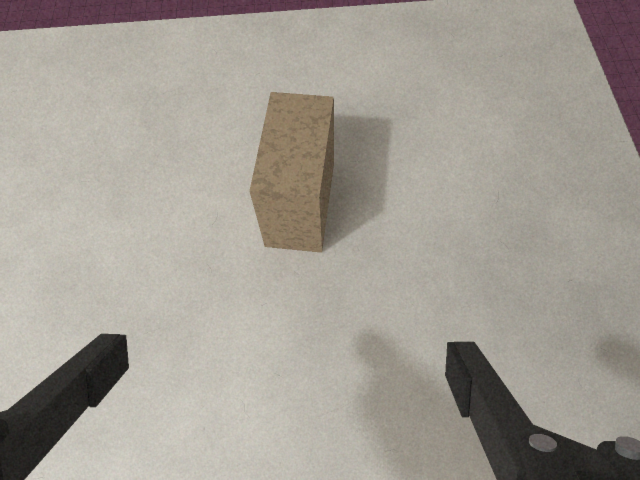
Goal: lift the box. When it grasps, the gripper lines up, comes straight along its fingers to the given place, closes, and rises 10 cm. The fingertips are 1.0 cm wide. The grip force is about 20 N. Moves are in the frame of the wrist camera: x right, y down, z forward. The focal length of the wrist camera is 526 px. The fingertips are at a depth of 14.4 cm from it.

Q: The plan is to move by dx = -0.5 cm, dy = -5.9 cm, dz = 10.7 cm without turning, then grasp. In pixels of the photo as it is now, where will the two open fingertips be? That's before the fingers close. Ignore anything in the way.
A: (199, 181) and (381, 183)

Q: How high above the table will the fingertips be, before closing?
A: 6.4 cm

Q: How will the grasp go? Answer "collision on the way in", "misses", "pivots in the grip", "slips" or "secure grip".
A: slips
